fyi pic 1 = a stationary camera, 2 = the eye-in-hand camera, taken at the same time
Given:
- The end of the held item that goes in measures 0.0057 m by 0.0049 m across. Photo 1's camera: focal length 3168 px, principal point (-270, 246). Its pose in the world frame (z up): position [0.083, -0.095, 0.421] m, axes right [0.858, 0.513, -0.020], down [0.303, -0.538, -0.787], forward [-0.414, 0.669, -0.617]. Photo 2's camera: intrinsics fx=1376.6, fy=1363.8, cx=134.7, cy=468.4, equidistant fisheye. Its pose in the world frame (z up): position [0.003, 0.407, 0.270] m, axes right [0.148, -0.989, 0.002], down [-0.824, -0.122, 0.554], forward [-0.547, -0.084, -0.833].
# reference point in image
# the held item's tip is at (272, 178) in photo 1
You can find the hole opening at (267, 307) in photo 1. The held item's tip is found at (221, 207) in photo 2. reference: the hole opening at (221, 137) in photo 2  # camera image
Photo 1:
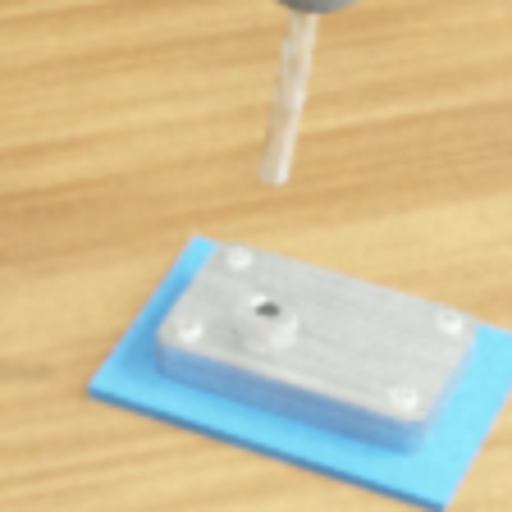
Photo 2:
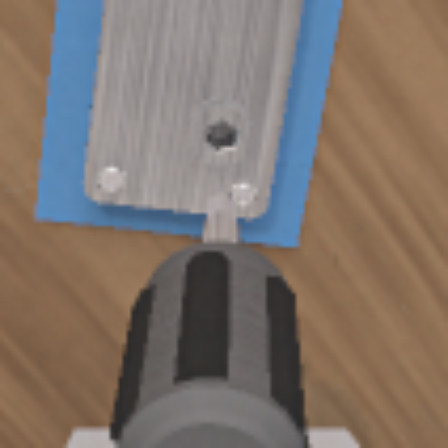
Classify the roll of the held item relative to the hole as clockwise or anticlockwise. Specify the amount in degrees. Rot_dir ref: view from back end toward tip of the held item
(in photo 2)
Unclear from this view: somewhere between 2 degrees clockwise and 34 degrees anticlockwise. I'd look again from closer, or from another side.
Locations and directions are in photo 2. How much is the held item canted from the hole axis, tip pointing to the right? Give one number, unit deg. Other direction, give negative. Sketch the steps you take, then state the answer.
Tip at (221, 207)
50 mm back along its center line: (217, 325)
If it were straight, that would be at (242, 343)
The difference has a component of 22.1 px to the left
At about 7.14 px/mm, that's 22.1 / 7.14 = 3.1 mm
Its back end leans asin(3.1 / 50) = 4° that way, so its tip points to the right
So: 4
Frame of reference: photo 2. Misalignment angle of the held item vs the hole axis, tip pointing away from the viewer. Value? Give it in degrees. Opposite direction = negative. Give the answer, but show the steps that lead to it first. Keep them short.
If it were straight, the held item would be seen about 23° from end-on
It's seen about 19° from end-on
Its back end leans 23 - 19 = 4° toward the viewer, so its tip points away from the viewer
So: 4
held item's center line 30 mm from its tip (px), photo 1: (297, 47)
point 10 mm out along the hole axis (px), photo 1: (271, 267)
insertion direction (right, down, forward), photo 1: [0.02, 0.79, 0.62]
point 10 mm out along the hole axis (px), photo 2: (224, 155)
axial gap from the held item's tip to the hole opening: 30.5 mm
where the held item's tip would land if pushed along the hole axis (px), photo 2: (212, 147)
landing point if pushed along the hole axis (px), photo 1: (259, 299)
